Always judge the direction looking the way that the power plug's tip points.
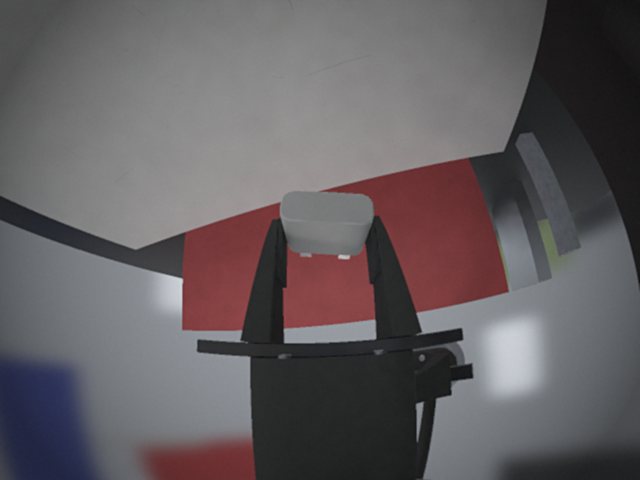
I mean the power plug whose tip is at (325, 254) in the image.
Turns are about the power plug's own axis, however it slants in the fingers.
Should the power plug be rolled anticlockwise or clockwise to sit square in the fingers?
Anticlockwise
